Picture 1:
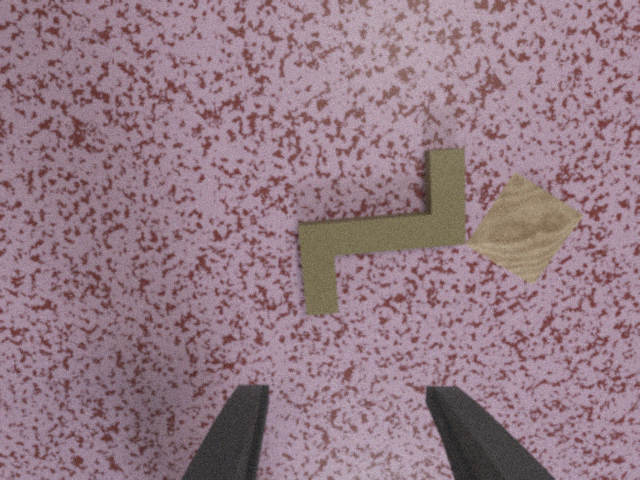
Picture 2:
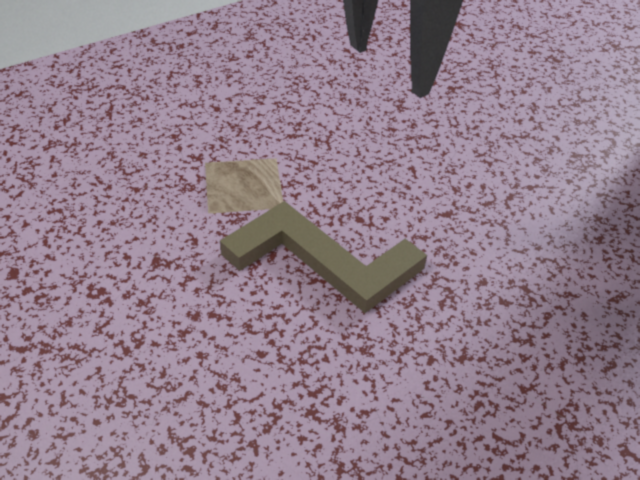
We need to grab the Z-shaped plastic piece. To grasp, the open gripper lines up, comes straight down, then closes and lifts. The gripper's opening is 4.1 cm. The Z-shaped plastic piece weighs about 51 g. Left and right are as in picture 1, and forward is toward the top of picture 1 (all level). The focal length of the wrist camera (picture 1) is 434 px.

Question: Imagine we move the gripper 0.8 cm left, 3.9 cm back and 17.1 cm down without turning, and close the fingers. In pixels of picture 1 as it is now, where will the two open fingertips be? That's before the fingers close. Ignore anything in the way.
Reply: (284, 301) and (345, 302)

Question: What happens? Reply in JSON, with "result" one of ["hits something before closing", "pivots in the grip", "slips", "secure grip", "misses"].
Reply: {"result": "secure grip"}

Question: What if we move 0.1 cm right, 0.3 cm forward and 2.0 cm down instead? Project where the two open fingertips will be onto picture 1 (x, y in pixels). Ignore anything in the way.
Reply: (277, 347) and (411, 348)

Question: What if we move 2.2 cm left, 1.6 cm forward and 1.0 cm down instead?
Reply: (190, 319) and (339, 320)
